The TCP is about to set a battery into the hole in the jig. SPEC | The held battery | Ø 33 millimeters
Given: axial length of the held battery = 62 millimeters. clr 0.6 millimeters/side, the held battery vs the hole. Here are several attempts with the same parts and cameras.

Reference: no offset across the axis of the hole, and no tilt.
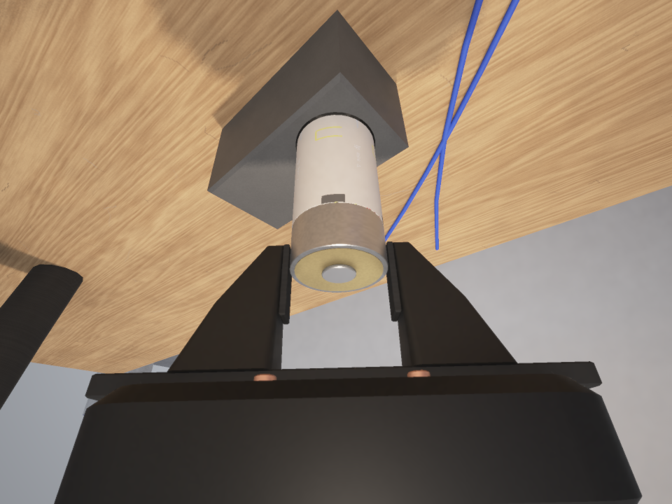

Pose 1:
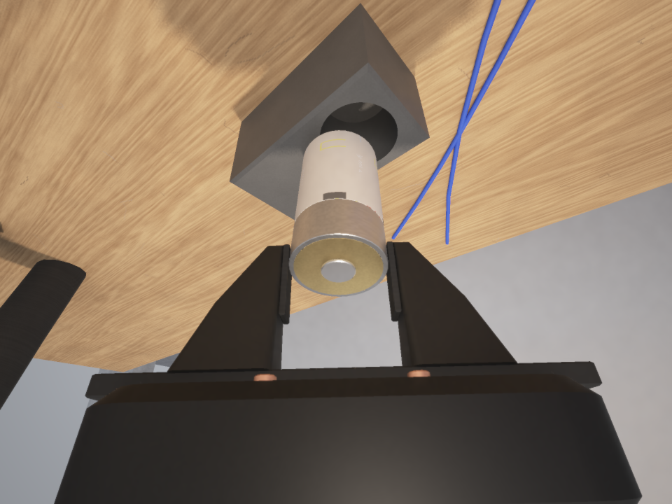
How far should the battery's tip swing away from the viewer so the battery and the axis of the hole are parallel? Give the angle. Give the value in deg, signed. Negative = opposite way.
-10

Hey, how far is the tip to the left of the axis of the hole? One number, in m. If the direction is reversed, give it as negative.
0.0091

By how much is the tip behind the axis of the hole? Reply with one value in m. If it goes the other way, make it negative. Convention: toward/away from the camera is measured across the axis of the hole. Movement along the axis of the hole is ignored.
0.0080

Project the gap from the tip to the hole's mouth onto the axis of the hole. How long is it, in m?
0.0071 m

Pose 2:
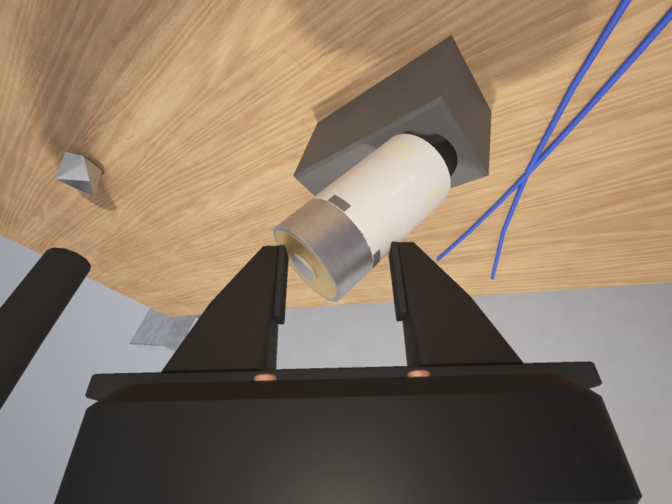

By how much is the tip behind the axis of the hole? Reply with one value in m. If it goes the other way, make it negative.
-0.0110

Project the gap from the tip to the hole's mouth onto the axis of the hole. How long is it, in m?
0.0182 m

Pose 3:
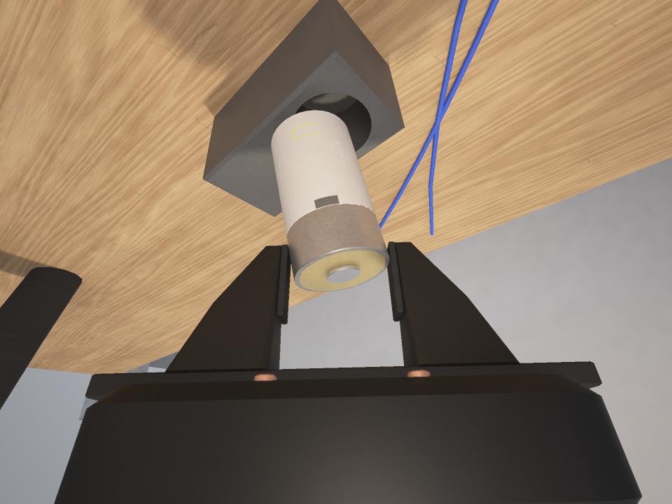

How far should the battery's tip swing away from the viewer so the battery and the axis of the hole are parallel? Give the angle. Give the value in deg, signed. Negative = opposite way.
3

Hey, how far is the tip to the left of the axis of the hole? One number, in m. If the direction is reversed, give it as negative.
0.0094

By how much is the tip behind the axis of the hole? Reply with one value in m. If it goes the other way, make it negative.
0.0005

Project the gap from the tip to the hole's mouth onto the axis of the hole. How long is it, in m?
0.0073 m

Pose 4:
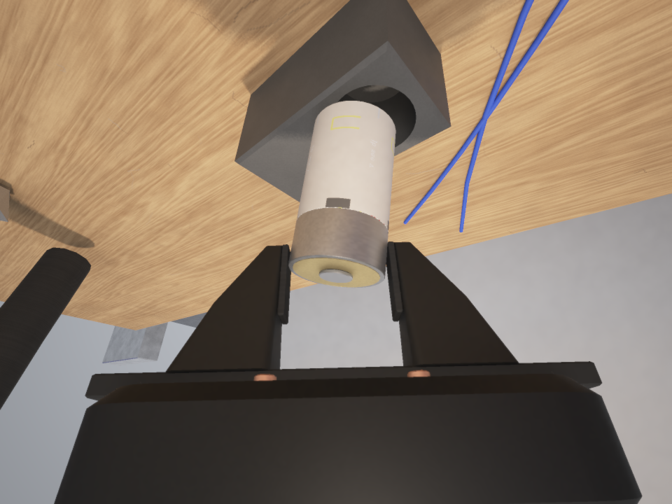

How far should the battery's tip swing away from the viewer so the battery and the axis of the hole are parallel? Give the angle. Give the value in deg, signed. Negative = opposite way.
5

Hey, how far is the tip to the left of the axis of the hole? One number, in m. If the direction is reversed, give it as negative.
0.0073

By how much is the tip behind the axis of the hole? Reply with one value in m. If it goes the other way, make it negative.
0.0013

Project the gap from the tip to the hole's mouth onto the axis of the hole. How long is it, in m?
0.0038 m

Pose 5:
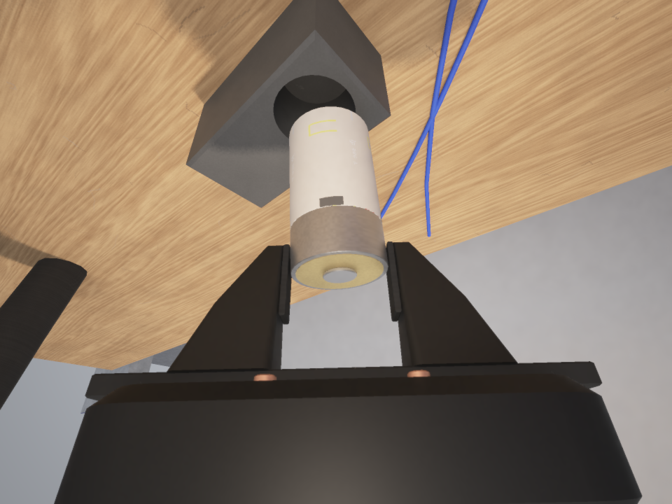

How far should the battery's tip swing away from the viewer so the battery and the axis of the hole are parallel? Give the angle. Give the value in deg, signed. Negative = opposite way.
6

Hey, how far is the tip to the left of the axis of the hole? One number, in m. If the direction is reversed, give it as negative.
-0.0060

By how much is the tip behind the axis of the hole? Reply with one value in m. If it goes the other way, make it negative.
0.0050

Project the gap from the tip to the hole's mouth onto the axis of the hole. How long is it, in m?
0.0086 m

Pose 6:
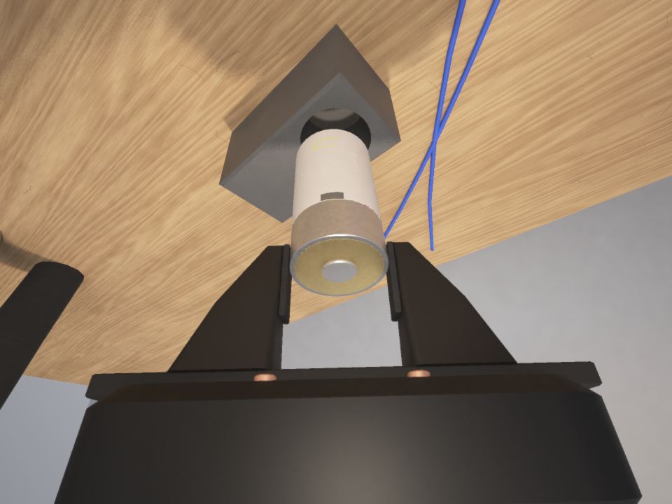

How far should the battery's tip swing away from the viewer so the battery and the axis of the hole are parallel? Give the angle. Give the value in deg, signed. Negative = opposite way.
-5

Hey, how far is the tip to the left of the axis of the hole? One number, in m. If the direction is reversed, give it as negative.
0.0018

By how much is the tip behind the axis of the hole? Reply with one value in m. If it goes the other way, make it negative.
-0.0015

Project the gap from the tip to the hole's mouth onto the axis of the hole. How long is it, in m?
0.0178 m

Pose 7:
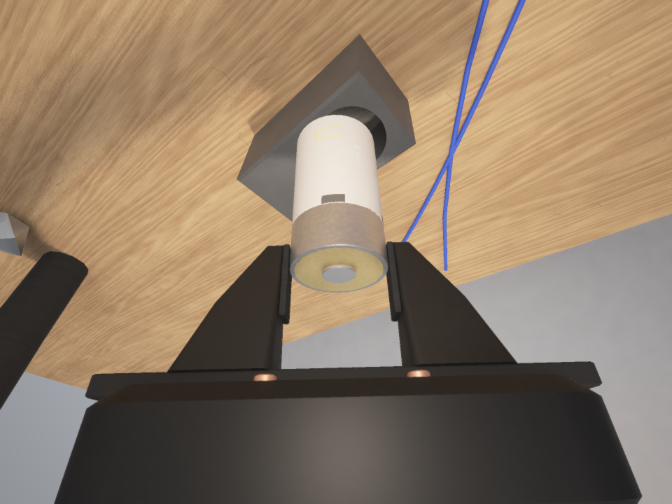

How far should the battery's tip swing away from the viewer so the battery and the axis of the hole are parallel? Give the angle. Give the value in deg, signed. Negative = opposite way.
9

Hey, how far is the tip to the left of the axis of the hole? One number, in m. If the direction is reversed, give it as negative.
0.0072

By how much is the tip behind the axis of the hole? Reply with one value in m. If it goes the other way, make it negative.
-0.0094

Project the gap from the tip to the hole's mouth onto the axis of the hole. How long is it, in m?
0.0230 m
